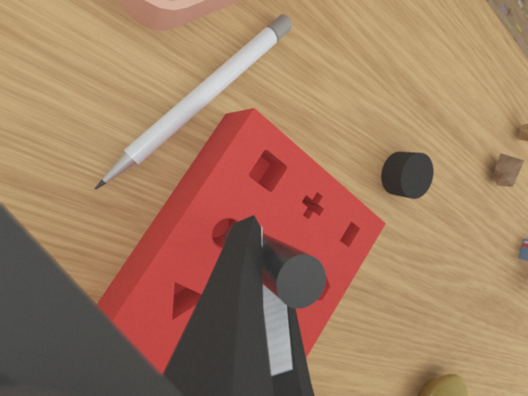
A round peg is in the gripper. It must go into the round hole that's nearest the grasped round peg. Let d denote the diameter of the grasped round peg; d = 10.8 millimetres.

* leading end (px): (238, 239)
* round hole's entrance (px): (227, 234)
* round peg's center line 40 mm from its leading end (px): (291, 274)
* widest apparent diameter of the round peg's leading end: 33 px
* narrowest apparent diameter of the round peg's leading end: 31 px
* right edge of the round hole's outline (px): (242, 232)
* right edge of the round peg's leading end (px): (254, 237)
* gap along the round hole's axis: 9.3 mm
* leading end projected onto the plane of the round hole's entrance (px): (229, 231)
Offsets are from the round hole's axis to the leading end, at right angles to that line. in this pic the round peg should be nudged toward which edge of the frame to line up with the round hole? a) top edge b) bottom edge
b
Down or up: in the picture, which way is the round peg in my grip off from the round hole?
up
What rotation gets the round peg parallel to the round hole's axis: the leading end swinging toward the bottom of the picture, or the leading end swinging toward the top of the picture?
up
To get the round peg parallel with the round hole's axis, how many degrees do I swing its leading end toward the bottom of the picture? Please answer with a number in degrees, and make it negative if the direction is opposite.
-7
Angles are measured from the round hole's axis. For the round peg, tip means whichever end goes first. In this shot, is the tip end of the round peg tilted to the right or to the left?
It's tilted to the right.
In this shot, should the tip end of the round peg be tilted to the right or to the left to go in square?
It should be tilted to the left.
